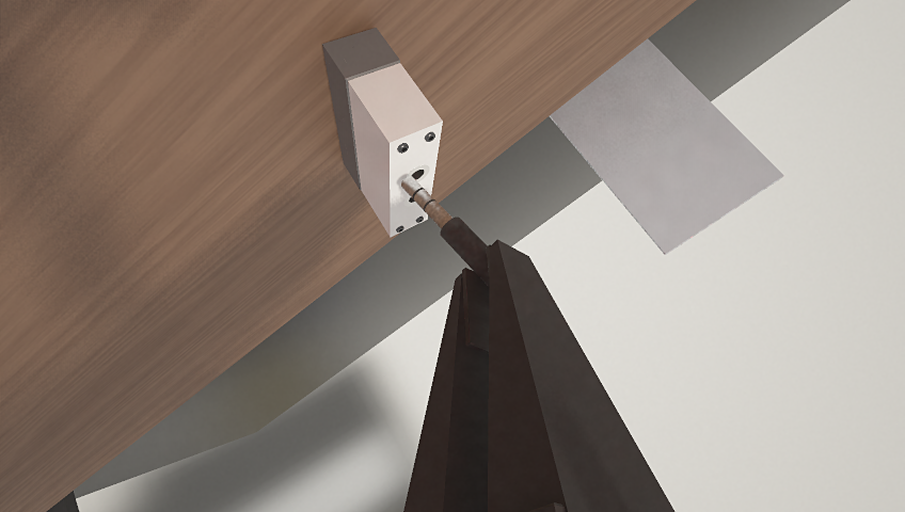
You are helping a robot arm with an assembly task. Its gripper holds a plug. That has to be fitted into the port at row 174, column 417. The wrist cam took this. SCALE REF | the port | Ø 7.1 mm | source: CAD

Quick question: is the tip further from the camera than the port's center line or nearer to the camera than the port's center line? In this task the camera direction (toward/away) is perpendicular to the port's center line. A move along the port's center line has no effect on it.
nearer

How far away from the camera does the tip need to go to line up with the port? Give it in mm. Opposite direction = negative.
6

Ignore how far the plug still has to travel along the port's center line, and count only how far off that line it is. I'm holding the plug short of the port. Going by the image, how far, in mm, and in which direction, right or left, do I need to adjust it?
5 mm, right

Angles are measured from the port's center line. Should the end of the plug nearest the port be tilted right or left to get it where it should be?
right

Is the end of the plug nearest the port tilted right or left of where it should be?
left

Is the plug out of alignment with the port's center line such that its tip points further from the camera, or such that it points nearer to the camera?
further
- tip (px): (405,180)
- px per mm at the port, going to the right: 2.3
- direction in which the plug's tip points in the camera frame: [-0.62, -0.67, 0.40]
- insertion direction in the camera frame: [-0.53, -0.80, 0.28]
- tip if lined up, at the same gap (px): (420,179)
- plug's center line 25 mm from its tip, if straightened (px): (436,227)
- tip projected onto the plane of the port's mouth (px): (402,176)
